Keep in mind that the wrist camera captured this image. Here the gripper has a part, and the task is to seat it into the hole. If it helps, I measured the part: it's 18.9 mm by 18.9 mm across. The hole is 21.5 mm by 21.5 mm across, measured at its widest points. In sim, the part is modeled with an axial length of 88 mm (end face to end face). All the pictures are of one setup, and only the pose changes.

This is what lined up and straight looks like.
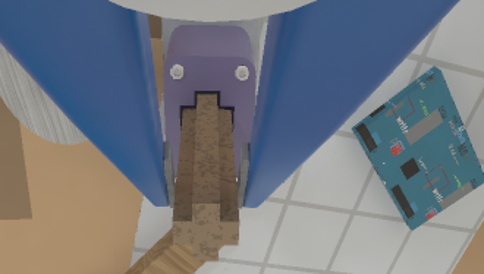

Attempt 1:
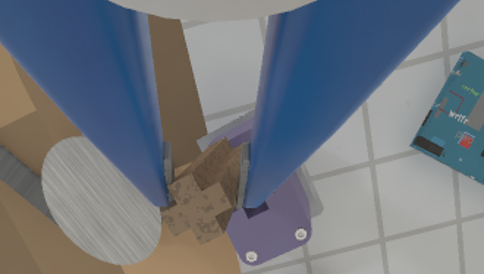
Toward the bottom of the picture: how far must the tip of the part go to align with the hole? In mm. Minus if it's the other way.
+14
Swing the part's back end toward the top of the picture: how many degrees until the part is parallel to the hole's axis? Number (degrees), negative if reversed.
-2
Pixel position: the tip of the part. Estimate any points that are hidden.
(228, 162)
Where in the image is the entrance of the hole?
(248, 192)
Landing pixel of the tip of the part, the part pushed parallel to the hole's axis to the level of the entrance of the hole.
(230, 158)

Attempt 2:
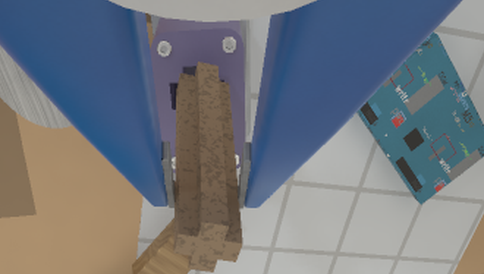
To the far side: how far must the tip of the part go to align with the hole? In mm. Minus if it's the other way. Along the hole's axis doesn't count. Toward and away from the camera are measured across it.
+5
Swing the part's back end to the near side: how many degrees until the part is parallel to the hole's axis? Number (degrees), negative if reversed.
+13
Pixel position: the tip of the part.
(202, 87)
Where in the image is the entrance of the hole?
(197, 95)
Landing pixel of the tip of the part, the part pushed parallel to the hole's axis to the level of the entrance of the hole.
(202, 82)

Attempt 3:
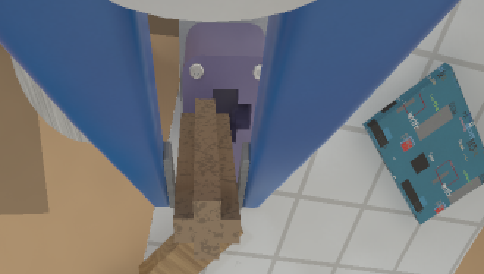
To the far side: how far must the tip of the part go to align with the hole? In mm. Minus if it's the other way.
0
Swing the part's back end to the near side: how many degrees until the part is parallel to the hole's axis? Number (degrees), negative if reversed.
-2
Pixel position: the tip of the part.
(204, 123)
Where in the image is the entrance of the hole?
(224, 116)
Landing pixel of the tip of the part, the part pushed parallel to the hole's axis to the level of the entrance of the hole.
(205, 117)

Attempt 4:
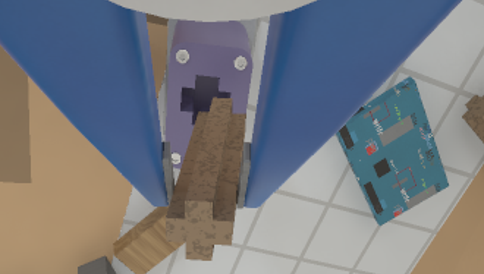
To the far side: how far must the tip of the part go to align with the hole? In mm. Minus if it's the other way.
+2
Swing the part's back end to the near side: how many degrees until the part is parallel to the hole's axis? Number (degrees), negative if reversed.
-1
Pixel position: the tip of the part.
(222, 122)
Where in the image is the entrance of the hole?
(205, 101)
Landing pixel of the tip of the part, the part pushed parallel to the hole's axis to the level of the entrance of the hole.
(221, 96)

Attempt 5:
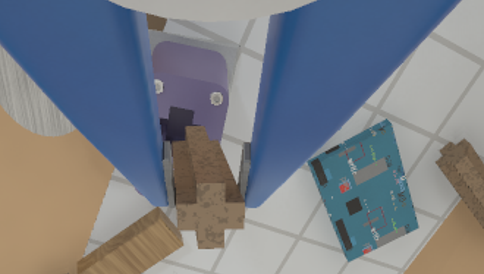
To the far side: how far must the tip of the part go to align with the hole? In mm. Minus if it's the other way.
-1
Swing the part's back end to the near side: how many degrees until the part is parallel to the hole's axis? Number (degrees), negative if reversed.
-12
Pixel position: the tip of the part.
(195, 150)
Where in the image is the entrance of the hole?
(178, 133)
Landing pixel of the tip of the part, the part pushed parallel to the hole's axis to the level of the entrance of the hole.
(196, 136)

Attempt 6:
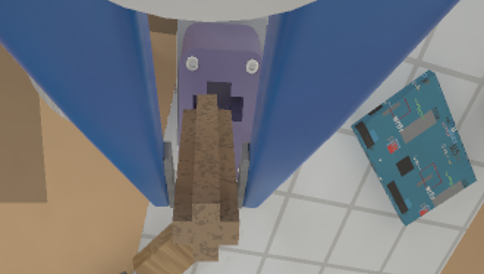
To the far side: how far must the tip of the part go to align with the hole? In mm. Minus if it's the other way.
+3
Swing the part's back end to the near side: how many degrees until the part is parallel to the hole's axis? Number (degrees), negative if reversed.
+1
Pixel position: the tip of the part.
(207, 119)
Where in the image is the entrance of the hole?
(217, 108)
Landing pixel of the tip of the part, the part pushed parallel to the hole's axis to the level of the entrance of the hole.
(207, 101)

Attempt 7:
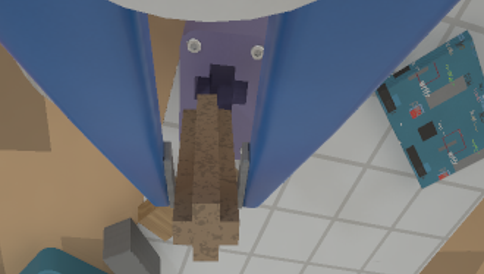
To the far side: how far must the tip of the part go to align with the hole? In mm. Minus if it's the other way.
-5
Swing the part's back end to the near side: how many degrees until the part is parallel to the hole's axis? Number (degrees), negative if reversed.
-14
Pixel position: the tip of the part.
(207, 119)
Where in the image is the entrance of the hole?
(220, 90)
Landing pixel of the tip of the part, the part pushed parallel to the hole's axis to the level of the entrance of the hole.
(210, 99)
